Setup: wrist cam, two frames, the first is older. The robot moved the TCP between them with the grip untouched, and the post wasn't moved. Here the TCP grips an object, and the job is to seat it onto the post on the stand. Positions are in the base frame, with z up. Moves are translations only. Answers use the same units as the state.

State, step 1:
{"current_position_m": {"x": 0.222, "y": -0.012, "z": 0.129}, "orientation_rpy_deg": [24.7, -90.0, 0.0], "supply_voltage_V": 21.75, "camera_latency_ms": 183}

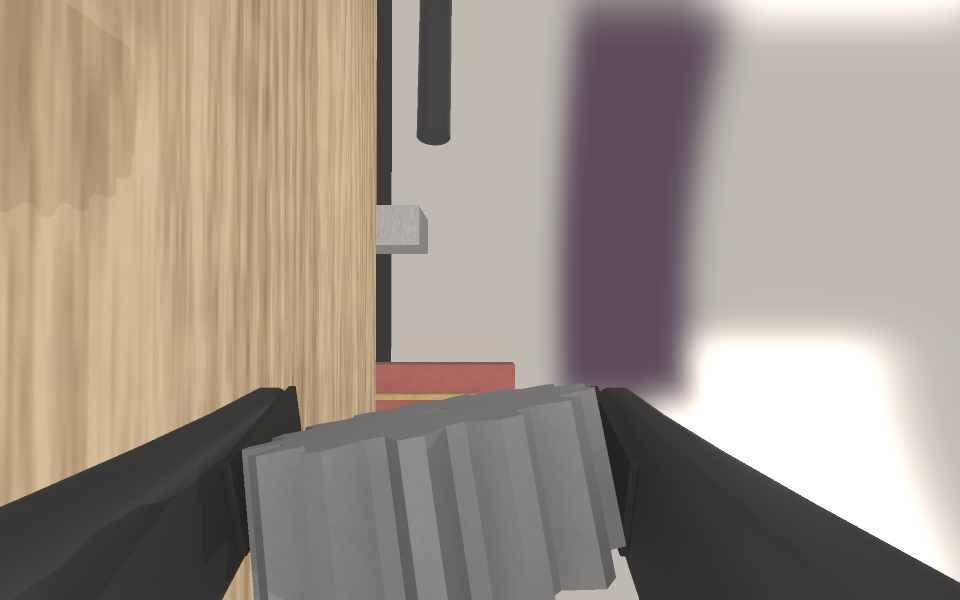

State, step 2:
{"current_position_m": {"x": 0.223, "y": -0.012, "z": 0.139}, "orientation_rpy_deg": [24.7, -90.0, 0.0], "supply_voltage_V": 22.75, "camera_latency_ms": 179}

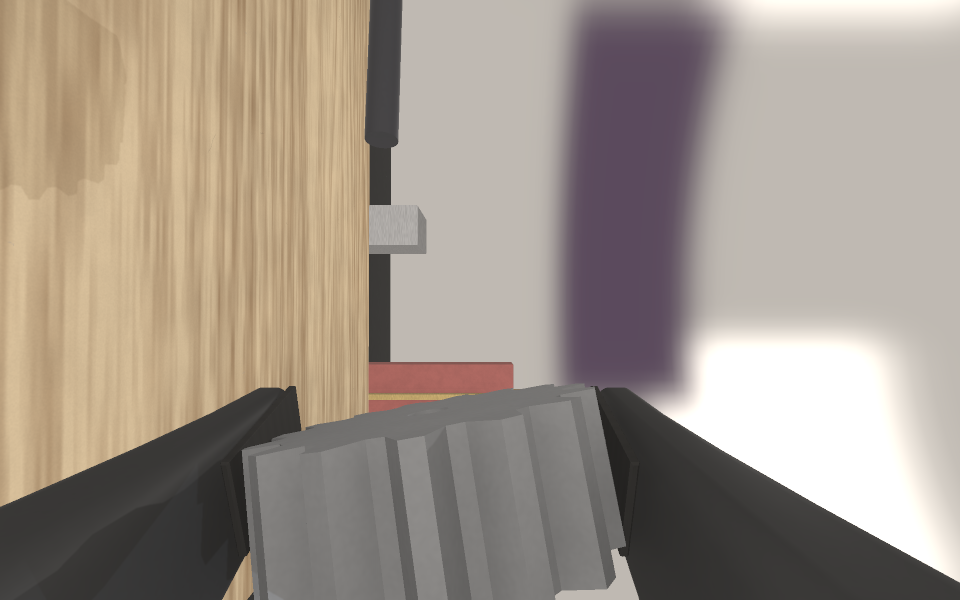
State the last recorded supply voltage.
22.75 V
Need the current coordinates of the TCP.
{"x": 0.223, "y": -0.012, "z": 0.139}
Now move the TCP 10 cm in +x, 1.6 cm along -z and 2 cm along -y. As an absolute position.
{"x": 0.323, "y": -0.032, "z": 0.123}
